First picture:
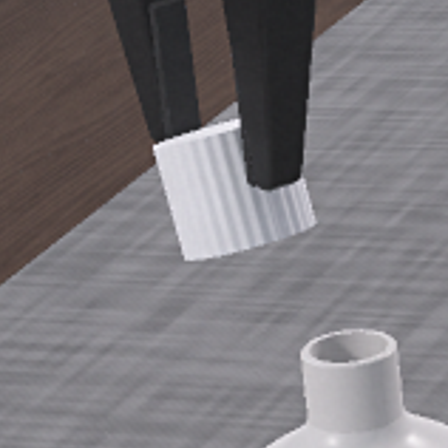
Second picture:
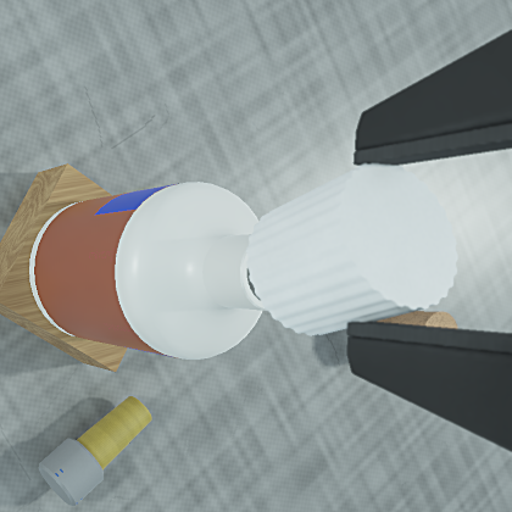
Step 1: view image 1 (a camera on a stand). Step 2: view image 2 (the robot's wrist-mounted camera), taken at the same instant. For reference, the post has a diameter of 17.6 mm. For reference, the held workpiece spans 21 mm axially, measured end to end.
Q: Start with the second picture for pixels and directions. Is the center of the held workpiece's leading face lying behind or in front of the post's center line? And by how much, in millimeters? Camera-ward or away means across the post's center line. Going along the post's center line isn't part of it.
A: in front, 17 mm

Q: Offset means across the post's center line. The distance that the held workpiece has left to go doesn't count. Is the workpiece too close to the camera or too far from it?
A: Too close

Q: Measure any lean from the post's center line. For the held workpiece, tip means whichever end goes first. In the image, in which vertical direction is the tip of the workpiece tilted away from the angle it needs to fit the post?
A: Down

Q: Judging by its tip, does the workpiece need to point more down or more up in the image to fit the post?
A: up

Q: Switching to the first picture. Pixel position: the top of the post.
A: (348, 347)

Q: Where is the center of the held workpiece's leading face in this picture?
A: (250, 241)

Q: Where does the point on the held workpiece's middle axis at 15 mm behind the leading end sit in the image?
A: (227, 159)

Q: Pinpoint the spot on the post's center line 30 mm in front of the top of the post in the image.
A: (331, 192)

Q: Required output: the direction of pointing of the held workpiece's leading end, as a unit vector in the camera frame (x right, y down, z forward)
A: [0.26, 0.95, 0.15]

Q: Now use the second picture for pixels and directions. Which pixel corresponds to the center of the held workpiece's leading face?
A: (300, 270)

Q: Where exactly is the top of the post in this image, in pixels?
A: (272, 272)

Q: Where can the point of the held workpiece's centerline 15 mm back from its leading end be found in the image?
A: (369, 244)

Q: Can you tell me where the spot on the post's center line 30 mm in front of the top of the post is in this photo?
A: (392, 273)

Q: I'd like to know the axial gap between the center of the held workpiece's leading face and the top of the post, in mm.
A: 26 mm

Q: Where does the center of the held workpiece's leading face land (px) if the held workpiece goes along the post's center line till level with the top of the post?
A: (208, 269)

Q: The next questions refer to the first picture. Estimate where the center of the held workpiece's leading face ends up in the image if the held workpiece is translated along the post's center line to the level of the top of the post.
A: (266, 374)

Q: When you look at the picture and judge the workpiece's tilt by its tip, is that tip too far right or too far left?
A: The tip is too far right.
